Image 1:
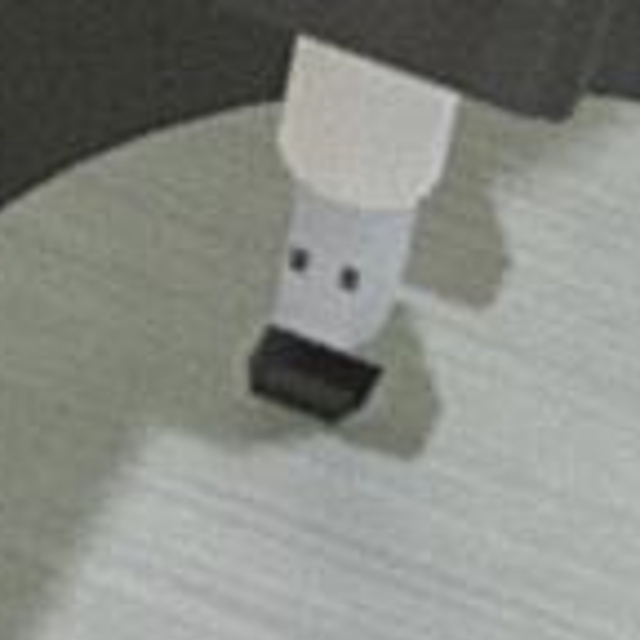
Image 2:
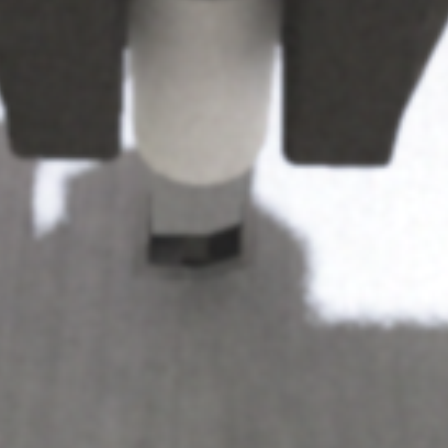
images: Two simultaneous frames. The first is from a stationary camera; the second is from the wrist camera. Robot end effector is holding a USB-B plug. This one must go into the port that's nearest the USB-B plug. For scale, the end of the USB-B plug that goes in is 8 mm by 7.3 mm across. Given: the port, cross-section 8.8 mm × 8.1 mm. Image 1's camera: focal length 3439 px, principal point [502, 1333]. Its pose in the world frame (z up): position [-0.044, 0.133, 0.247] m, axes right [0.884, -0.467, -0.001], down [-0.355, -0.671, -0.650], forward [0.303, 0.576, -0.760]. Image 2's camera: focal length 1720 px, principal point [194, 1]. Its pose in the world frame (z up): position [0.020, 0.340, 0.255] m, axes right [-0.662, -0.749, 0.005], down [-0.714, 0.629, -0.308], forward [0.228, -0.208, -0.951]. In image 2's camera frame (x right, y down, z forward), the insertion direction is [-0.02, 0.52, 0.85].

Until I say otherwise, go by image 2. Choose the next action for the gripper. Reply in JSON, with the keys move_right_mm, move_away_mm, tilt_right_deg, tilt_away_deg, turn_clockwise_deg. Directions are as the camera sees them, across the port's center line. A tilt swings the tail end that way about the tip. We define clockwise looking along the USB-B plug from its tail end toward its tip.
{"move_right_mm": 0.0, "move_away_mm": 0.0, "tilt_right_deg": 0, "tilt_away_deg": 0, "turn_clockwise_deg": 1}

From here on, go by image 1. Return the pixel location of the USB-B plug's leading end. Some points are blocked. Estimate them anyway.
[324, 309]

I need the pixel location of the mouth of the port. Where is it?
[309, 377]

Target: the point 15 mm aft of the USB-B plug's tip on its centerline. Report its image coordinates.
[367, 120]

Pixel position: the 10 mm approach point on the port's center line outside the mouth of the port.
[336, 258]

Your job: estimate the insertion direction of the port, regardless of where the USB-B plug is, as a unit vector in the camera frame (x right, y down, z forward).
[-0.22, 0.58, 0.78]

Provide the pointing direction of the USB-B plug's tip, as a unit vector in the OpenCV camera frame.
[-0.22, 0.58, 0.78]

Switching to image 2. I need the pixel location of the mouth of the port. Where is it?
[196, 220]

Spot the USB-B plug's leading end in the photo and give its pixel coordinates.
[197, 191]

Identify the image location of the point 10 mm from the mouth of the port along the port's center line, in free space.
[198, 169]

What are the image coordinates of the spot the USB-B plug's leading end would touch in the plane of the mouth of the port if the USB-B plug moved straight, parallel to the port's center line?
[196, 220]

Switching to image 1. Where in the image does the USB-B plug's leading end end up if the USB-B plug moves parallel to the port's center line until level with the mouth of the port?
[309, 378]
